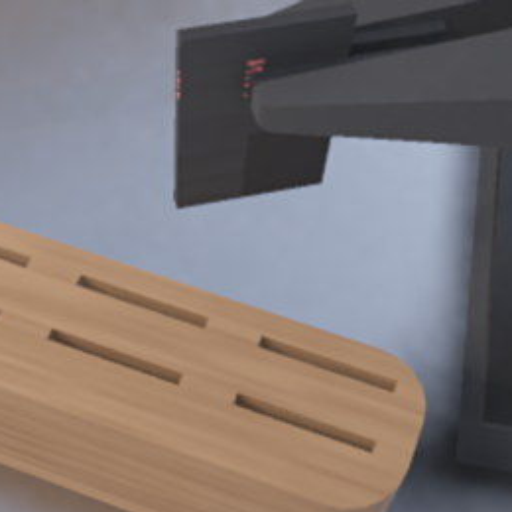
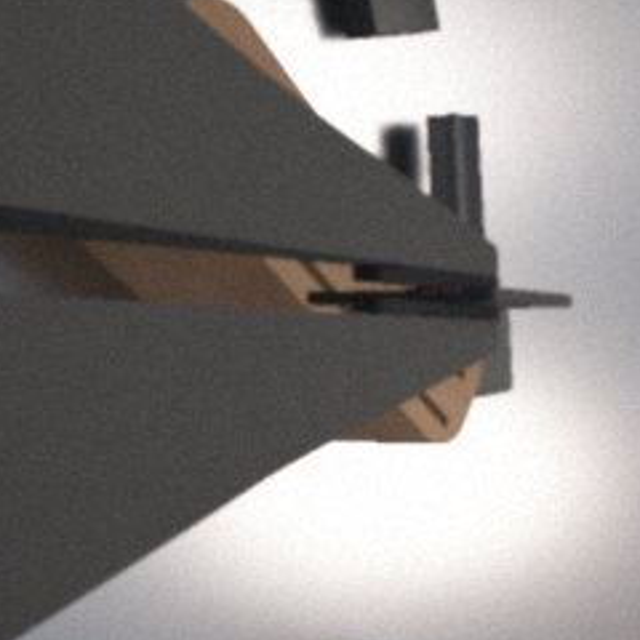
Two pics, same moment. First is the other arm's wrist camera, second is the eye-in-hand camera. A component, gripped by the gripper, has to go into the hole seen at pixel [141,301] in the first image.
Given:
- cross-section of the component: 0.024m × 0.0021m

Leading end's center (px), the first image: (248, 192)
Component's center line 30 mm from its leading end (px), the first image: (266, 33)
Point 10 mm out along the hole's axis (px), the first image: (140, 266)
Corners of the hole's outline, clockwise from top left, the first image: (81, 274), (209, 317), (204, 328), (75, 284)
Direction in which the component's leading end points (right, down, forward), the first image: [-0.02, 0.44, 0.90]
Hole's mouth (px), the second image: (332, 293)
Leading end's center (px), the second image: (357, 301)
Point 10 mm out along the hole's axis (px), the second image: (378, 290)
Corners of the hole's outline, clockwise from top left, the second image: (297, 244), (368, 327), (364, 337), (291, 255)
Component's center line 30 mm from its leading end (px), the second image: (523, 298)
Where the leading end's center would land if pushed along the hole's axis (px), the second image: (259, 306)
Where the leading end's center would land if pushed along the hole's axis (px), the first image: (240, 266)
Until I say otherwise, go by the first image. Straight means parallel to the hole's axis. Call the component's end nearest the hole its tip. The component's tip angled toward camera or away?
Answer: toward
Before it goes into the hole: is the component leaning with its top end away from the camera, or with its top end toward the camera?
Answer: away
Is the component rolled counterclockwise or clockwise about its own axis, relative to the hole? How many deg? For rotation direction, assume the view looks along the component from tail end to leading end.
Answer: Counterclockwise, 35.2°
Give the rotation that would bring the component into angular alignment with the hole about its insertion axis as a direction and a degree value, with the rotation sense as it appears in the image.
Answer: clockwise 35.2 deg
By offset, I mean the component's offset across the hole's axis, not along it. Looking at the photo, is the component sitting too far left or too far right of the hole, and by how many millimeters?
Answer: Too far right, 17 mm
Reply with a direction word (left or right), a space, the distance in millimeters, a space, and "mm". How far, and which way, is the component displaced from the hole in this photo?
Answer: right 17 mm
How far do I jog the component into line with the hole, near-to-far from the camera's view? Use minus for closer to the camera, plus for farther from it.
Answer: -8 mm
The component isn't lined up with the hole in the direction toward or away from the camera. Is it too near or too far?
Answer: Too far
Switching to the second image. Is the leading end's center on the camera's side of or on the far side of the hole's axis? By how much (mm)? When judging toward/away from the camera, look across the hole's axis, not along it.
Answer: Camera's side, 19 mm
